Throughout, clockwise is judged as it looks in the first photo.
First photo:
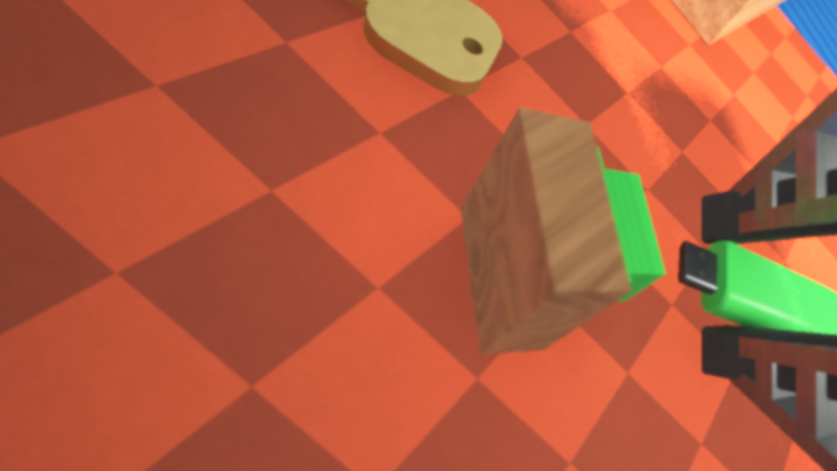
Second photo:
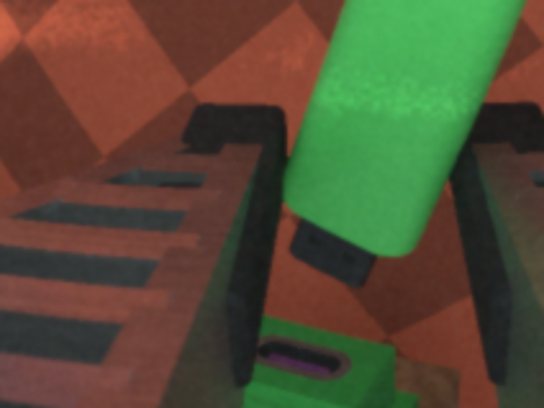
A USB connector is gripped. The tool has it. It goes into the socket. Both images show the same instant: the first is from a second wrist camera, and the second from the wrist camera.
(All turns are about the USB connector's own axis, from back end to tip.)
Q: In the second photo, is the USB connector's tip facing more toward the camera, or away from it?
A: Away

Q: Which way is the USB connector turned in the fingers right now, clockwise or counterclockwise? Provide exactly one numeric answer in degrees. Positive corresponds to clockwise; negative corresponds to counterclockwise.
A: -22
